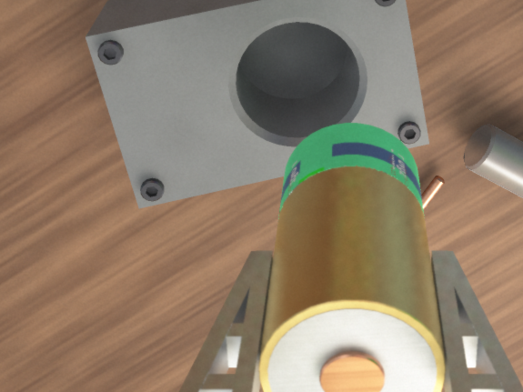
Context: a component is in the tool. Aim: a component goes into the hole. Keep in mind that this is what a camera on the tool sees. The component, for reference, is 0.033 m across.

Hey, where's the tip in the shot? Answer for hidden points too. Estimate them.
(351, 180)

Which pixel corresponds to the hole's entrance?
(298, 83)

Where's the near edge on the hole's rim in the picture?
(285, 25)

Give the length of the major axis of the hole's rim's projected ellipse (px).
125 px

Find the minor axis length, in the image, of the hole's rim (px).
115 px

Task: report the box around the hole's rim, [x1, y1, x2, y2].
[235, 24, 360, 140]

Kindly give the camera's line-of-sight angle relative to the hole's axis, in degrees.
22 deg

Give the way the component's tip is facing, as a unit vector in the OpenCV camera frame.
[0.00, -0.40, 0.91]

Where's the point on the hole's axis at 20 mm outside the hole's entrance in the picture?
(303, 111)

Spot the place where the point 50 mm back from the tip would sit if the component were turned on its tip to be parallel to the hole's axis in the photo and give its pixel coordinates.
(384, 308)

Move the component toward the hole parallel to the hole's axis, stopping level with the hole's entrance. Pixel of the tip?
(334, 116)

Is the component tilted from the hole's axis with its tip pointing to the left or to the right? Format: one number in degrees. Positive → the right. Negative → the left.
8

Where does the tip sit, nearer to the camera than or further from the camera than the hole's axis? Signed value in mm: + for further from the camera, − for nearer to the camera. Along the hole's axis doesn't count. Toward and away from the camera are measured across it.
12.5

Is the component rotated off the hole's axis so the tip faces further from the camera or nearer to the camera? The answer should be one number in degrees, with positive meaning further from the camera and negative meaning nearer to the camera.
-4

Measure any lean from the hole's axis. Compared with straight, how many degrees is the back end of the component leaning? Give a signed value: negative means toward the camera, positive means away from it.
+4°
